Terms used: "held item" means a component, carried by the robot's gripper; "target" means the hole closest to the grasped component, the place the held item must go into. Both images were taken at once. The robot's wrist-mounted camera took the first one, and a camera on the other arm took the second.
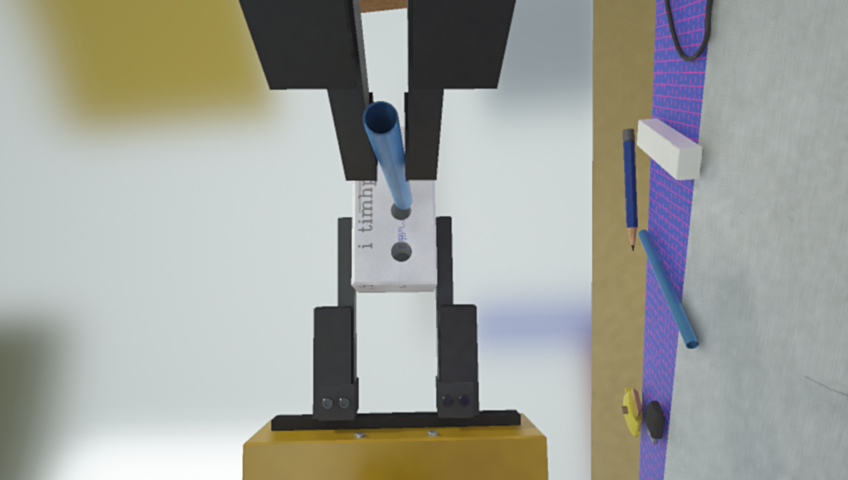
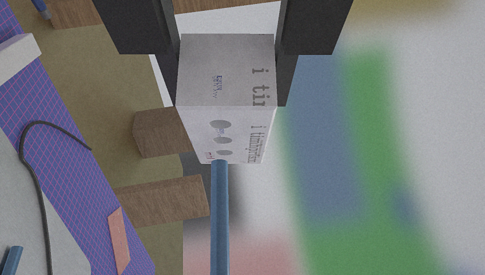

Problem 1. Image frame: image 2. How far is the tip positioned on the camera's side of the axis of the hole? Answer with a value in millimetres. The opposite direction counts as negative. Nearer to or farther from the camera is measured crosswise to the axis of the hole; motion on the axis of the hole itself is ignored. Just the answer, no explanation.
-1.5
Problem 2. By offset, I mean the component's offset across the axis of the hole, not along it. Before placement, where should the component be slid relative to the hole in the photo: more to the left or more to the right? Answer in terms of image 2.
It should be slid more to the right.
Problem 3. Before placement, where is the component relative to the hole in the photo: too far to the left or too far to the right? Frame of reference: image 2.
It's too far to the left.
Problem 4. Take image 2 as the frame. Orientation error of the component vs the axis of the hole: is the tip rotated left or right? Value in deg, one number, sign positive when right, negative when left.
-1
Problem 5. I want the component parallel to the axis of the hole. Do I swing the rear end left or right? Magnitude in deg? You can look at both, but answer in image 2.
1° left
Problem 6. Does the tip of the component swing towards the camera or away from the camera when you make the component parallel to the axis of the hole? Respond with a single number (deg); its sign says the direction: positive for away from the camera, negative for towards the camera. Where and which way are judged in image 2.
-8
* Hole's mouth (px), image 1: (401, 210)
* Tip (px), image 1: (403, 200)
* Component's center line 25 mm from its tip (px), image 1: (401, 191)
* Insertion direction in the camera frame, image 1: [-0.03, 0.21, 0.98]
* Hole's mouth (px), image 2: (222, 140)
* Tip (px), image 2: (219, 162)
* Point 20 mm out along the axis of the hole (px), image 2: (221, 180)
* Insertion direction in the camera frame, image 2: [-0.01, -0.94, 0.35]
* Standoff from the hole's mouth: 11.0 mm
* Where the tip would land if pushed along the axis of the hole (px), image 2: (219, 141)
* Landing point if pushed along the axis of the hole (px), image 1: (403, 207)
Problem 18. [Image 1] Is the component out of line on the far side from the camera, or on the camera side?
On the far side from the camera, 1.4 mm.
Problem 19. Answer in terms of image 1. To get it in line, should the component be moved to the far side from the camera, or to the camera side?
To the camera side, 1.4 mm.
